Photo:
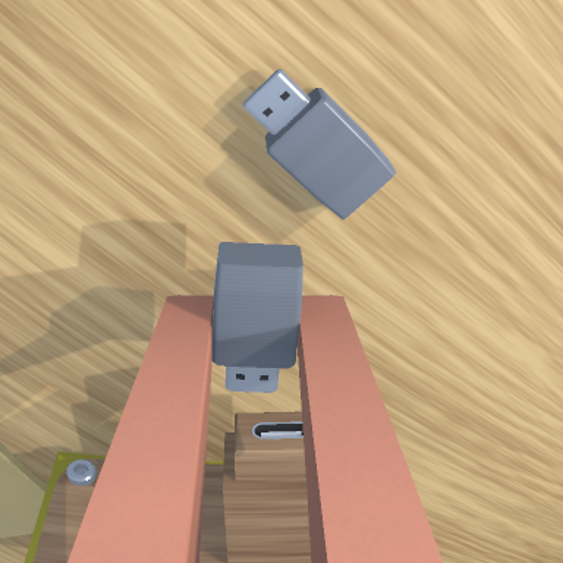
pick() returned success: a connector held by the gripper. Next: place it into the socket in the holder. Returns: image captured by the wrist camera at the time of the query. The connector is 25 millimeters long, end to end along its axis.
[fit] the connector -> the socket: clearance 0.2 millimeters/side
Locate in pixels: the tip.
(251, 388)

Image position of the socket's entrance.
(281, 430)

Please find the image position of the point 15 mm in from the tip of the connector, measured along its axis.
(256, 311)

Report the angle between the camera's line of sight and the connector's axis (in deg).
50.1

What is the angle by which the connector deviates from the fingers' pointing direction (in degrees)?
97.0

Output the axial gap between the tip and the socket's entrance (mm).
8.1

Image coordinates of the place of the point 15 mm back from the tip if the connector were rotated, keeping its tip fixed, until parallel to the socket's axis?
(250, 315)

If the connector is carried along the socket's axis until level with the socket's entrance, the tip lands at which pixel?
(251, 421)

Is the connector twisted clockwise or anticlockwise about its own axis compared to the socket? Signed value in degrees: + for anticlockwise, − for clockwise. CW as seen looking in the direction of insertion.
-0.8

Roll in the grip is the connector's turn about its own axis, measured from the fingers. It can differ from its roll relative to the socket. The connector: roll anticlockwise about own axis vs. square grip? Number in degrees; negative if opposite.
0.1

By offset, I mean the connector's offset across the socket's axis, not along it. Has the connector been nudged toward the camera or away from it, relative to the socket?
Away from it

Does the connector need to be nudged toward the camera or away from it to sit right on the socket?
Toward it

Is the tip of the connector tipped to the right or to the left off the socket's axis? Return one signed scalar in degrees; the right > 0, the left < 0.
-2.9

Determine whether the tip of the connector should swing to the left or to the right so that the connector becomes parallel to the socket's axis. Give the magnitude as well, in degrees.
2.9° right

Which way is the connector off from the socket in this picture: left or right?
left

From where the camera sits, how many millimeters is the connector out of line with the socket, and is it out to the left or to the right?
4.9 mm, to the left

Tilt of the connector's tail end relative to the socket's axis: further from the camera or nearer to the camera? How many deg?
4.5° further

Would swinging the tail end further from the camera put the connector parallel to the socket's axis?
No
